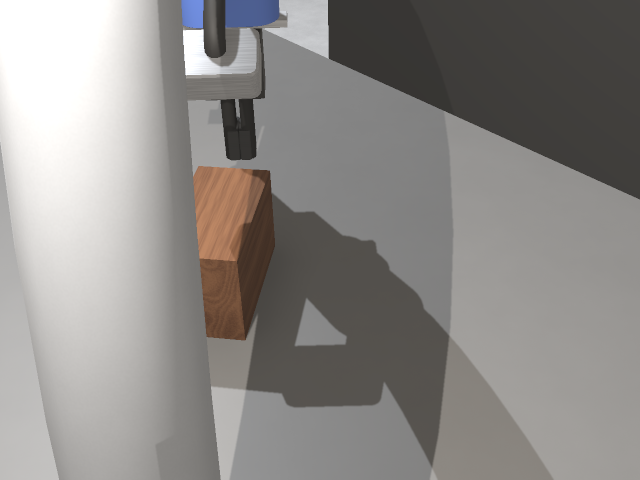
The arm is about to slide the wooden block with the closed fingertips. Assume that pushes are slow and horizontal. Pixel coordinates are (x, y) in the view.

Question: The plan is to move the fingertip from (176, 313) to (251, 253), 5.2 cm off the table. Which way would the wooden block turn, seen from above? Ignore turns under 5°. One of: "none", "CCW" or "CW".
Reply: CCW
